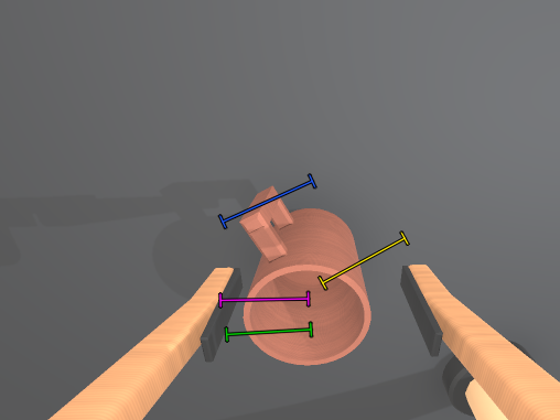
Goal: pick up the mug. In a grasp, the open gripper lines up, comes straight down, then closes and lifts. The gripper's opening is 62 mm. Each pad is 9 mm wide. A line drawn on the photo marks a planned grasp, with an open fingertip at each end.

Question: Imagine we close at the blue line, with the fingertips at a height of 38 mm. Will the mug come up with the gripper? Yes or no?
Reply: Yes
